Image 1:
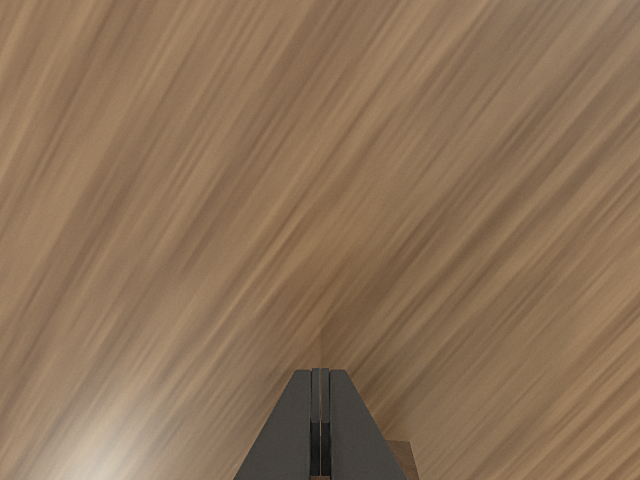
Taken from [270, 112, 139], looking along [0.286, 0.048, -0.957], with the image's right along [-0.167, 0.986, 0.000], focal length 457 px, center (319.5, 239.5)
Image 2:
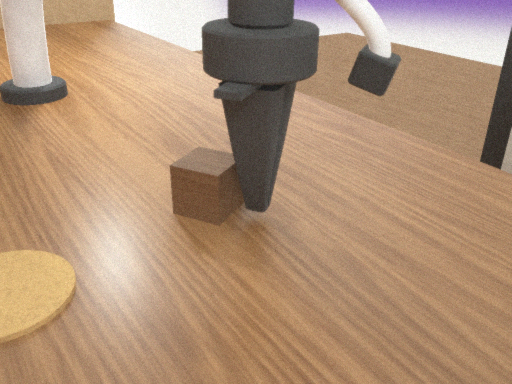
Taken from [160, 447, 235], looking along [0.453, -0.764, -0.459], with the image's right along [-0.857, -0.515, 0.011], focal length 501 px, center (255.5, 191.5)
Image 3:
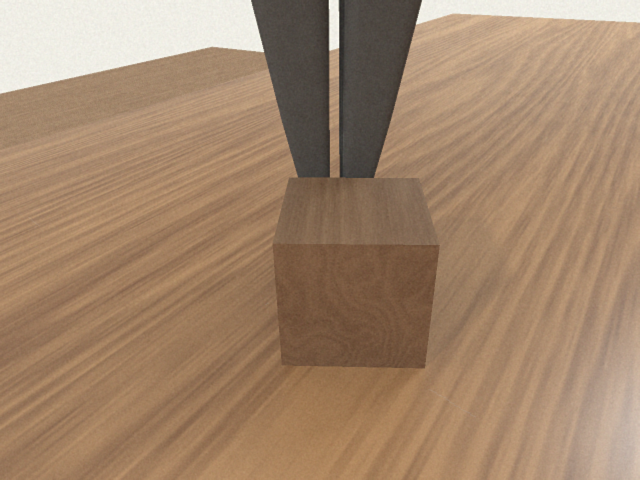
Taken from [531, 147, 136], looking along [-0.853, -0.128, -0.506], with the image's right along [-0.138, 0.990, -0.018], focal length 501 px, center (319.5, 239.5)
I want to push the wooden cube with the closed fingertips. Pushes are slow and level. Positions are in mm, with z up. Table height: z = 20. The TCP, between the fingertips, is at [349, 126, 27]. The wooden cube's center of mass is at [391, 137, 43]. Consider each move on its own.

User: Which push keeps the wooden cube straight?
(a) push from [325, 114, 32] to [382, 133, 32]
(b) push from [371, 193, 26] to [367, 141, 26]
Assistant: (a)

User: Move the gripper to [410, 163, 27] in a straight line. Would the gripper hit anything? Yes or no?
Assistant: Yes

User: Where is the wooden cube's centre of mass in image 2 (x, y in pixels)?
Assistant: [208, 184]

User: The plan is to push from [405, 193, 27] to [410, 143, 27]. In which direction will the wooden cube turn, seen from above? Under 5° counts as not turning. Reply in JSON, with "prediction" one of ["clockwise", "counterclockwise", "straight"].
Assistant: {"prediction": "clockwise"}

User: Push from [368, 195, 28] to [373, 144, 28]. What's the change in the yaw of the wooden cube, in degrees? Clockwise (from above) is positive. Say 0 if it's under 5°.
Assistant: -25
